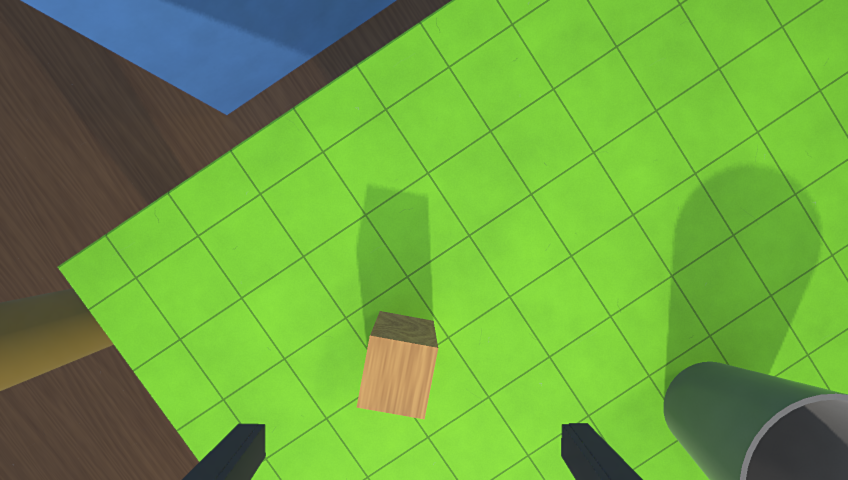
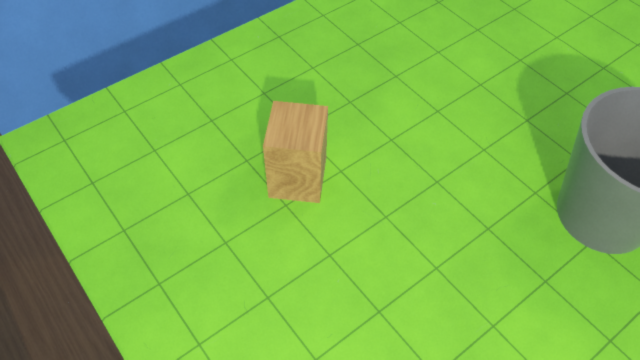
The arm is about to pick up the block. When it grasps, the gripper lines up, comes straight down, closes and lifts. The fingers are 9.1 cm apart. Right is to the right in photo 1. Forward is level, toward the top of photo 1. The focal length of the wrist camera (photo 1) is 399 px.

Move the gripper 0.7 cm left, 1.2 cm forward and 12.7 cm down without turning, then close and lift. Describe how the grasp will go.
A finger catches its edge, and pushes it aside.

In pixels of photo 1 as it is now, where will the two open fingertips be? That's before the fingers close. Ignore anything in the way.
[331, 309] and [477, 310]

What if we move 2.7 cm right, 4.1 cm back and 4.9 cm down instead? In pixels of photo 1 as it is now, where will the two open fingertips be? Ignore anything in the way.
[373, 468] and [580, 468]

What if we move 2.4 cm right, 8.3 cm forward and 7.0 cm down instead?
[369, 187] and [560, 189]

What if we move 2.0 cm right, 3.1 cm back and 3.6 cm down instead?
[351, 466] and [577, 465]
